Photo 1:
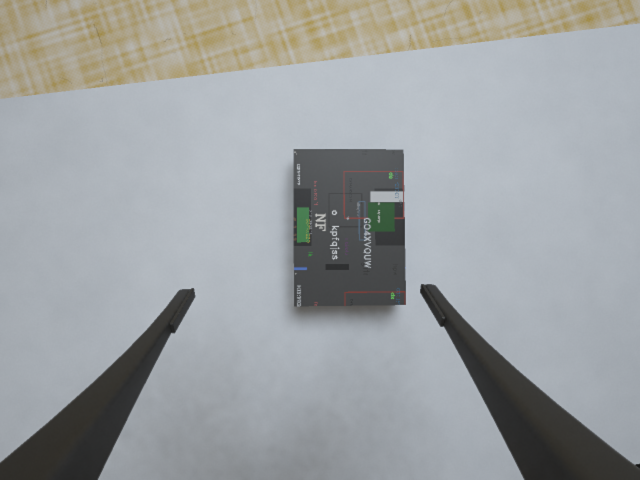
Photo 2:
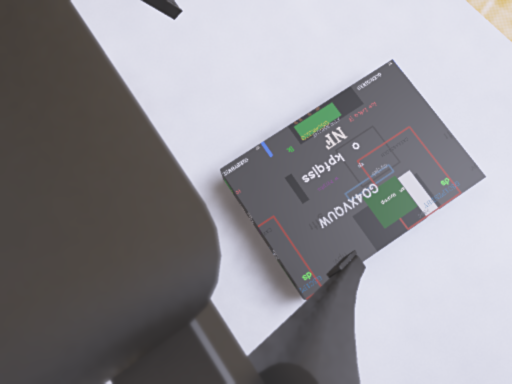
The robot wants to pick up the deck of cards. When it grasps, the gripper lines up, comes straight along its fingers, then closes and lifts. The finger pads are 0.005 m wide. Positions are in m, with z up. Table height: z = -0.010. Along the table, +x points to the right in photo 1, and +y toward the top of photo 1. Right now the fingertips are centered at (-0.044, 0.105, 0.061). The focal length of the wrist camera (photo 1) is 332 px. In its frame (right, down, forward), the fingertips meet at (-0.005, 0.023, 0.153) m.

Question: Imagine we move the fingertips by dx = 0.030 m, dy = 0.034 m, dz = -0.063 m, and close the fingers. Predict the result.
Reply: It's held firmly, and lifts cleanly.

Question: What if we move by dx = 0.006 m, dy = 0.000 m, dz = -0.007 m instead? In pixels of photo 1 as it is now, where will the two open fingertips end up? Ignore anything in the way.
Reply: (212, 290) and (426, 286)

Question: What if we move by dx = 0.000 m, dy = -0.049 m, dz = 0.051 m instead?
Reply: (133, 479) and (478, 465)

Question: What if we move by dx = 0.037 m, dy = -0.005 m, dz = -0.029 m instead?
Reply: (280, 294) and (468, 291)
